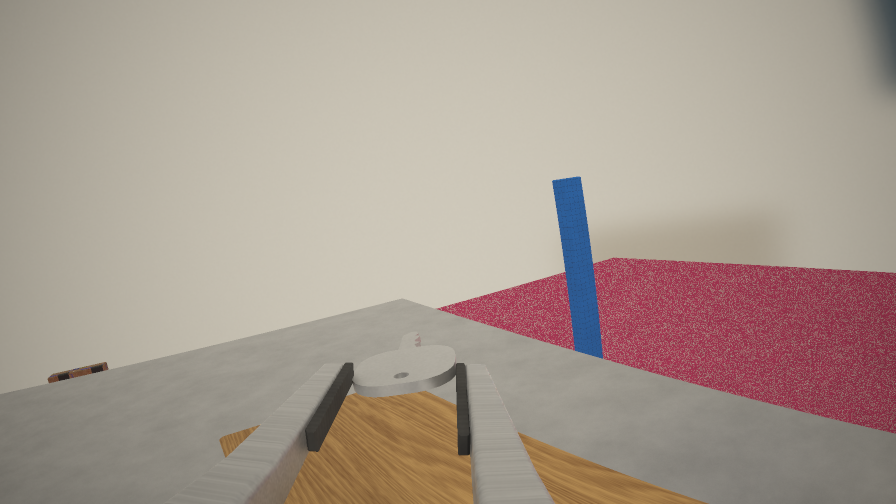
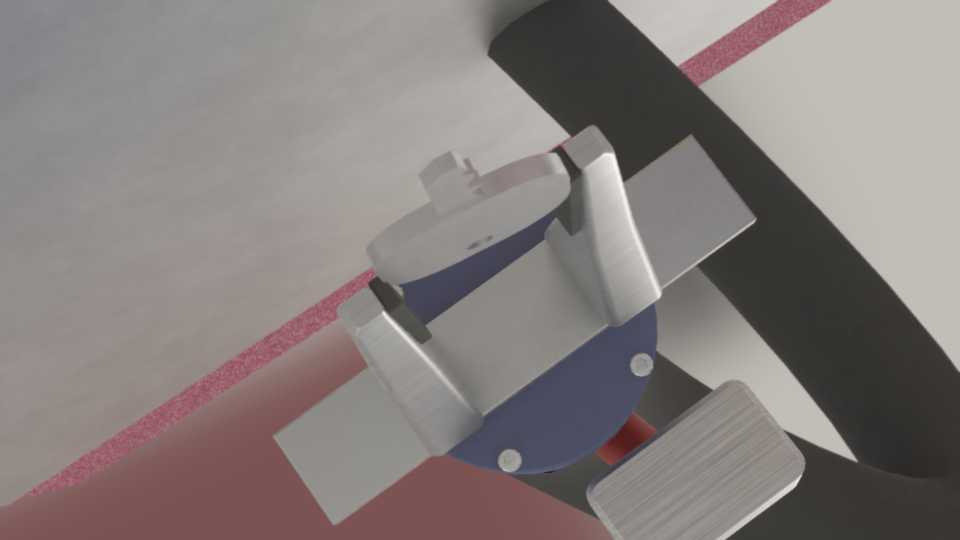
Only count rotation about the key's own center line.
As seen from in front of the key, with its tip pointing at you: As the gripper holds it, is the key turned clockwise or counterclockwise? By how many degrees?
Clockwise, 9°
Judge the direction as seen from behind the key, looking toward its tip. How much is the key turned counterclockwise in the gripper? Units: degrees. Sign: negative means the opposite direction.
9
